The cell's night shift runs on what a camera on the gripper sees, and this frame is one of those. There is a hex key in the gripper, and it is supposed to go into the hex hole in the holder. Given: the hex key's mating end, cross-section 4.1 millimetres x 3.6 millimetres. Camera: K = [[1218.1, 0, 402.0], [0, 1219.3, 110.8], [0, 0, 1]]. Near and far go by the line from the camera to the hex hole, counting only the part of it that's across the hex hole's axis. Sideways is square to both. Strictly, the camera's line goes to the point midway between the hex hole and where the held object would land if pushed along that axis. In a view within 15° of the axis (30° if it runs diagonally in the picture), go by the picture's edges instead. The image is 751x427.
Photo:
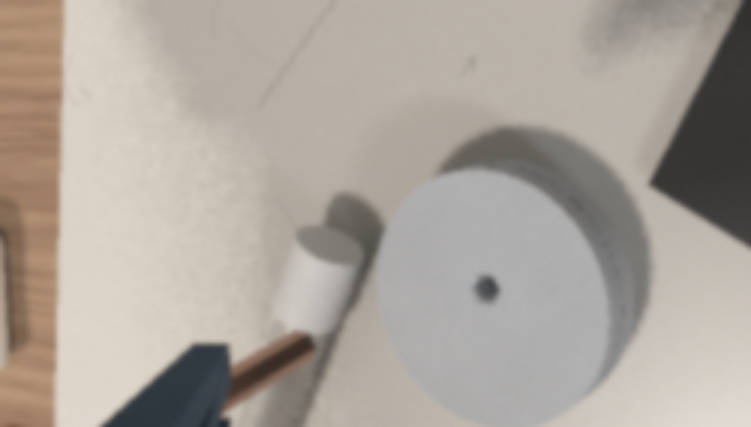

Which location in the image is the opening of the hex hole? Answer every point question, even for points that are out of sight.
(485, 288)
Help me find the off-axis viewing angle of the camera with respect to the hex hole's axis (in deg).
33
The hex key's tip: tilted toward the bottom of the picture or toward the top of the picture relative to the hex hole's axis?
Up
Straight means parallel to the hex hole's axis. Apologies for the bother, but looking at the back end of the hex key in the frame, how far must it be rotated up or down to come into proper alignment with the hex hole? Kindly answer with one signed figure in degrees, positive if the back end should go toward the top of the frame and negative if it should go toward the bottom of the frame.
+4°
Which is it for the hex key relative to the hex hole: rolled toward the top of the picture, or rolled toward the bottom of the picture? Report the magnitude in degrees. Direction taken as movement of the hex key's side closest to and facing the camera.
Can't tell exactly from this view: probably between 9° up and 22° down. A closer look or another angle would help.
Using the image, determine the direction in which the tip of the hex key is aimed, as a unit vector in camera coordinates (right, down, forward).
[0.53, -0.19, 0.83]
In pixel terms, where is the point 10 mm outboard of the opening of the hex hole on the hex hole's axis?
(451, 305)
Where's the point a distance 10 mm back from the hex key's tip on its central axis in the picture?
(251, 375)
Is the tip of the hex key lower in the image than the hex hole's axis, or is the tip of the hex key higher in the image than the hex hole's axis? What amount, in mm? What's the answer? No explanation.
4 mm higher
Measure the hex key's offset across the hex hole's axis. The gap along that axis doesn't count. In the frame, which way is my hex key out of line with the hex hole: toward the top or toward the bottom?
top
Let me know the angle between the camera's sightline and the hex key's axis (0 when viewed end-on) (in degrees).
43
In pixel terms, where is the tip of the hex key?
(303, 344)
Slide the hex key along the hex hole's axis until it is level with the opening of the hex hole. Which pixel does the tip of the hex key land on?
(482, 259)
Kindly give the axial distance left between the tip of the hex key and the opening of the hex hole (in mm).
44
